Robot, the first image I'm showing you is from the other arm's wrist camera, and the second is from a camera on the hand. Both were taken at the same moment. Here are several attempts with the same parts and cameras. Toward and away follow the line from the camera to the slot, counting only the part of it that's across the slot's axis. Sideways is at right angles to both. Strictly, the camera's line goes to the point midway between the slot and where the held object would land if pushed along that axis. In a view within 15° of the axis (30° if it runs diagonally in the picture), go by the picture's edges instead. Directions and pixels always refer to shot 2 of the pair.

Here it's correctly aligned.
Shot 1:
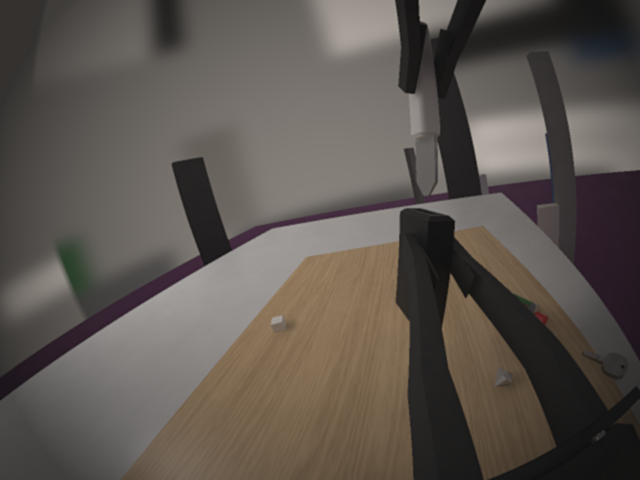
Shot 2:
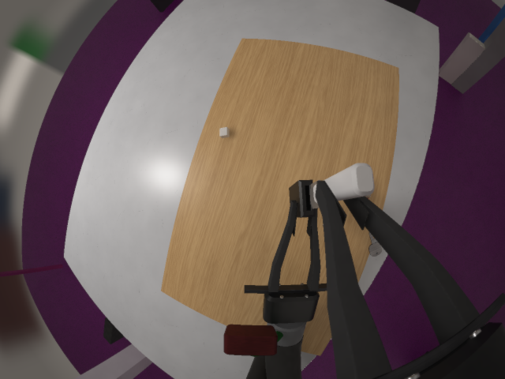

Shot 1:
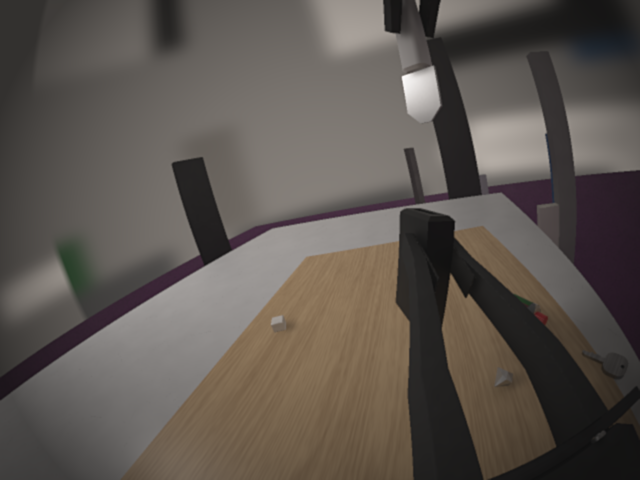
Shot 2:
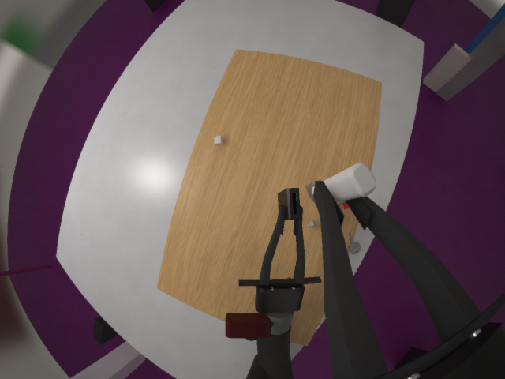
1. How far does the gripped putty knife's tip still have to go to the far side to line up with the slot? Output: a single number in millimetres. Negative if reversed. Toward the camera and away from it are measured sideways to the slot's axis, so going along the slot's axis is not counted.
-2.9
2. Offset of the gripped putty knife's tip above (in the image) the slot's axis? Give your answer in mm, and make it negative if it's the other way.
2.6
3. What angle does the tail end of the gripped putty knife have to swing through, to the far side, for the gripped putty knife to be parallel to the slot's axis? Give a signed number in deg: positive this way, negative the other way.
4.4
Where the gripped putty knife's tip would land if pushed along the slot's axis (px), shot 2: x=296, y=200
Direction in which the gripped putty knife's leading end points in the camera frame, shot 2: [-0.02, 0.13, 0.99]
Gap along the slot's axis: 53.0 mm

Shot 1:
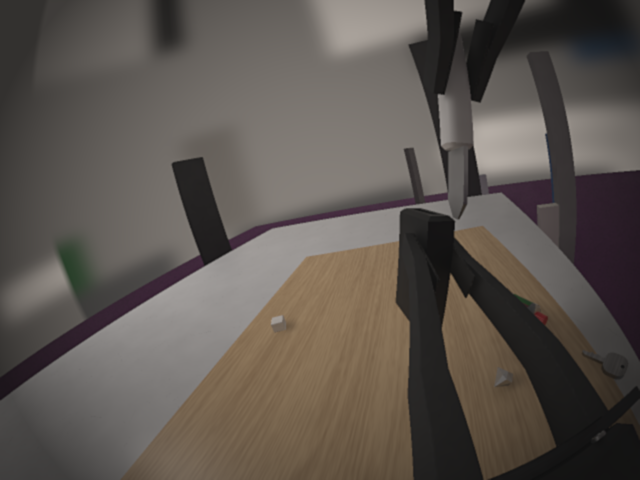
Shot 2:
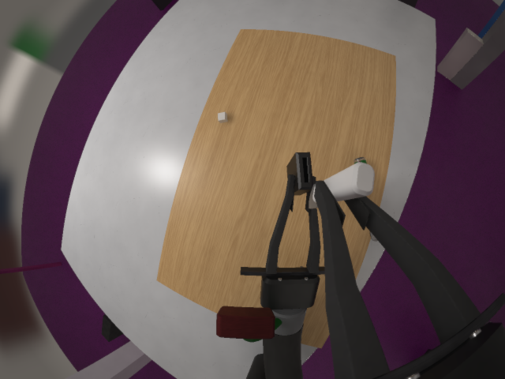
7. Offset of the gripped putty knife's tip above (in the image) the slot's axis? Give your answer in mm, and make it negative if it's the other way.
-27.1
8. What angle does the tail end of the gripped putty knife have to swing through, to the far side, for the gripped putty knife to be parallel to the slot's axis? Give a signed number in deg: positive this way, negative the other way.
-0.5
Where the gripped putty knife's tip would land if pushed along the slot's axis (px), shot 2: x=310, y=197
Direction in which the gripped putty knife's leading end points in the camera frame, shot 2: [-0.02, 0.13, 0.99]
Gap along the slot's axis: 0.2 mm

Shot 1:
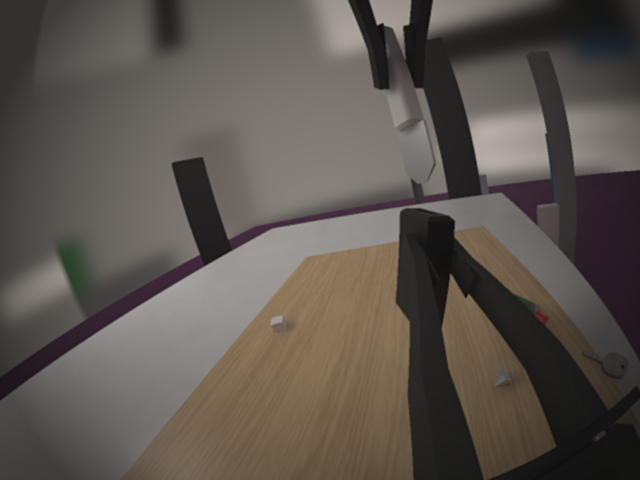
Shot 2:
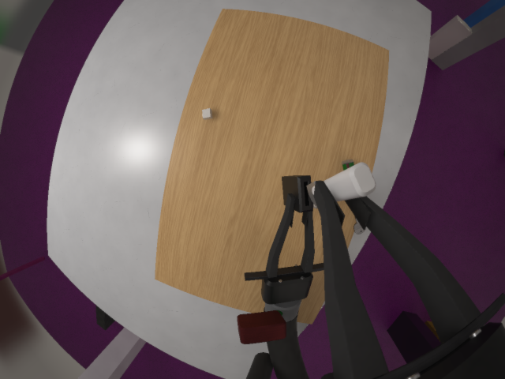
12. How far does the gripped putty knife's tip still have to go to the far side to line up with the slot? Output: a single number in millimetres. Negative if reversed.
2.3
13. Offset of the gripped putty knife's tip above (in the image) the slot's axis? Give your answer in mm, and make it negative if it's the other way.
-2.5
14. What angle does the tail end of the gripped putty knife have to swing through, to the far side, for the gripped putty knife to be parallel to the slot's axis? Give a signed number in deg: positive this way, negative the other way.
10.4
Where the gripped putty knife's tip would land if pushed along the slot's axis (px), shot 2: x=304, y=195
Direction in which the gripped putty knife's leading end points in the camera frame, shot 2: [-0.02, 0.13, 0.99]
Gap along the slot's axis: 16.8 mm
